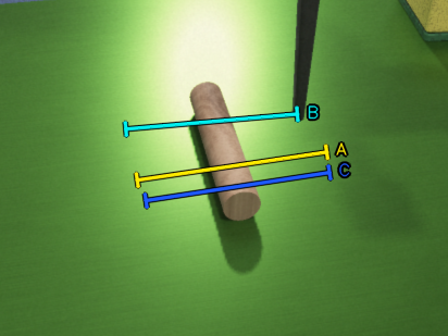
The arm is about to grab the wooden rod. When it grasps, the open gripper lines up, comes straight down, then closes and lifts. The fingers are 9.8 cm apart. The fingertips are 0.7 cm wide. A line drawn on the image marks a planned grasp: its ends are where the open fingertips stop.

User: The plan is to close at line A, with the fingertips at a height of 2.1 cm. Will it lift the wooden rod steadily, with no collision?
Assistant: No
